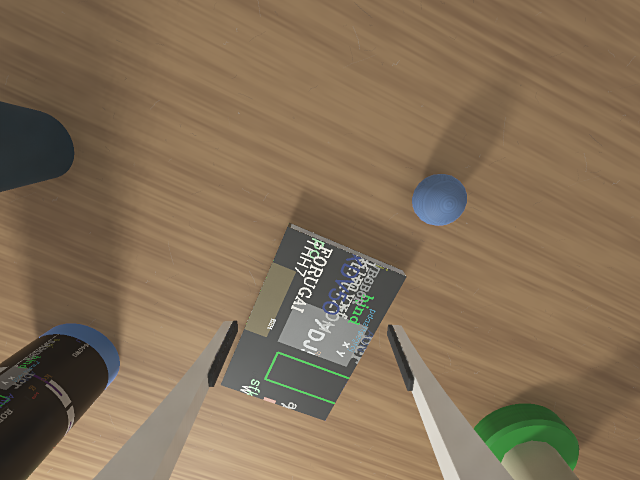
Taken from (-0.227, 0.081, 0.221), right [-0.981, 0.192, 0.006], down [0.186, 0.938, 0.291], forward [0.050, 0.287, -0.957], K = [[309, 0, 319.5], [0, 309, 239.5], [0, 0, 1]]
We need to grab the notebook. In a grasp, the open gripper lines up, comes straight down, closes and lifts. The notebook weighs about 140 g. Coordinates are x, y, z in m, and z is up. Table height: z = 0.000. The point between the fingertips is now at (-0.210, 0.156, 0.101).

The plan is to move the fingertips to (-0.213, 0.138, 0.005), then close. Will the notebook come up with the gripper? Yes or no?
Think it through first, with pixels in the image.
Open fingertips: (267, 229) and (358, 232)
Their height above the table: 0.005 m
Way in: clear.
The fingers overlap it by 0.007 m from their tips.
They only catch its edge, so the first finger pushes it aside.
Answer: No
